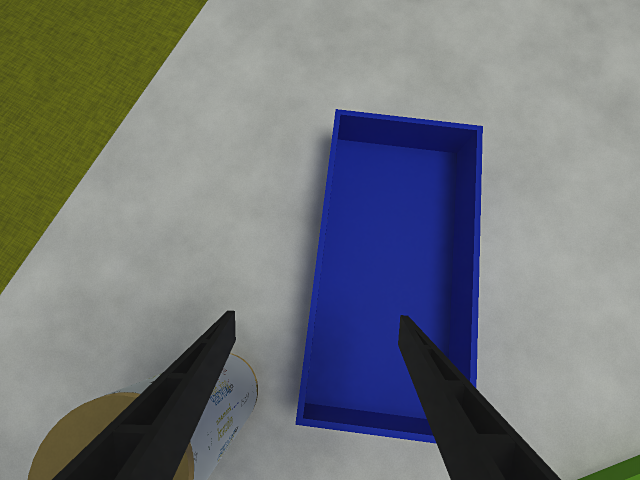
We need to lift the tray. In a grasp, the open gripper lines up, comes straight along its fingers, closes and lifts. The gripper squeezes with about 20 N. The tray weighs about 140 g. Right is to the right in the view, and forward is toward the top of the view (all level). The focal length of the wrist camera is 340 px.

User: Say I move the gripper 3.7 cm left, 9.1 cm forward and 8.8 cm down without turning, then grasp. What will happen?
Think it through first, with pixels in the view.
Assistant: Open fingertips: [220, 196] and [316, 199]
Their height above the table: 1.6 cm
Way in: a finger hits the tray at [322, 215].
Answer: A finger hits the tray on the way in.

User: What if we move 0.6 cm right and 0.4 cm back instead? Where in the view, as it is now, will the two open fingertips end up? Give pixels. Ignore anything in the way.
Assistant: [249, 334] and [413, 339]

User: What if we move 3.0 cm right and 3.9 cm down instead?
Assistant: [305, 323] and [436, 326]

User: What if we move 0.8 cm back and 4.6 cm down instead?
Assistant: [253, 336] and [380, 339]

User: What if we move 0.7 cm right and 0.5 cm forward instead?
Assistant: [252, 314] and [414, 319]

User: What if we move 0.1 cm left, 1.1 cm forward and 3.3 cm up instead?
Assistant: [212, 296] and [416, 301]
